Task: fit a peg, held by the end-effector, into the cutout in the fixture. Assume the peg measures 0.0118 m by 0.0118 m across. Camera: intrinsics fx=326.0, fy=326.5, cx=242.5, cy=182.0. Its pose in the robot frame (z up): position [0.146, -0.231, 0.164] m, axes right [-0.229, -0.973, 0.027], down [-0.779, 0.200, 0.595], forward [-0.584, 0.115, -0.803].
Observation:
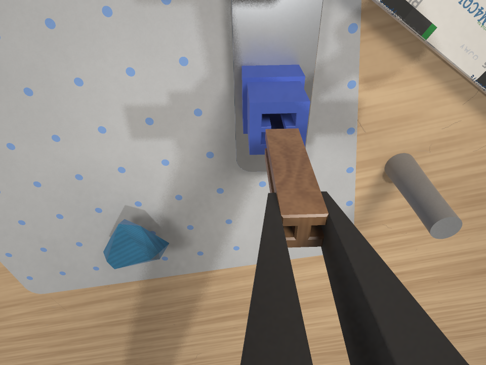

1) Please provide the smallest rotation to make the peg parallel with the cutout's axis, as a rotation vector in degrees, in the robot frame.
[0, 0, 0]
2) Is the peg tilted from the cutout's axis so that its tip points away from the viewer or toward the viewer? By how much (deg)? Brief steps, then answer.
If it were straight, the peg would be seen about 31° from end-on
It's seen about 31° from end-on
Its back end leans 31 - 31 = 0°
Answer: 0 deg
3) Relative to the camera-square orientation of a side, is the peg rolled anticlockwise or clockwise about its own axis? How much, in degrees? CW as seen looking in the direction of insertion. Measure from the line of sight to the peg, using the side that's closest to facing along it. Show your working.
Across its tip, its midline runs from (266, 142) to (295, 142)
Square to the camera, that would run from (266, 146) to (295, 138)
So it's rolled about 15° clockwise
Answer: clockwise, 15 deg
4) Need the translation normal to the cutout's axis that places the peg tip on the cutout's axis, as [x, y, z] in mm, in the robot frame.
[-0.7, -0.3, 0.0]
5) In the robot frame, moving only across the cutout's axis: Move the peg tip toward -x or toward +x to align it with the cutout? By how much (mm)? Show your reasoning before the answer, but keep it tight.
Move to the right ≈ 0.2 mm, along [0.05, -1.00, 0.00]
Move away from the viewer ≈ 0.7 mm, along [-1.00, -0.05, 0.00]
x: 0.2 × 0.05 + 0.7 × -1.0 = -0.7 mm
Answer: -x, 0.7 mm
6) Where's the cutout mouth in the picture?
(278, 129)
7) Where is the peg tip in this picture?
(280, 142)
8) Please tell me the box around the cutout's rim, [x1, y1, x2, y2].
[261, 113, 296, 144]
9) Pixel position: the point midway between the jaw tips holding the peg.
(295, 203)
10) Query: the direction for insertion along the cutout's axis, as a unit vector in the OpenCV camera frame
[-0.03, -0.59, 0.80]
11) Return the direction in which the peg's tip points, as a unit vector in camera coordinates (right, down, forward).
[-0.03, -0.60, 0.80]
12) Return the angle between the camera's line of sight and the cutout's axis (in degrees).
28 deg
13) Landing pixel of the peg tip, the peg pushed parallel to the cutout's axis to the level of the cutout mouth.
(277, 128)
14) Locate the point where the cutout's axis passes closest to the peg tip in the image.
(281, 143)
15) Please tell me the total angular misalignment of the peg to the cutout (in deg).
0 deg
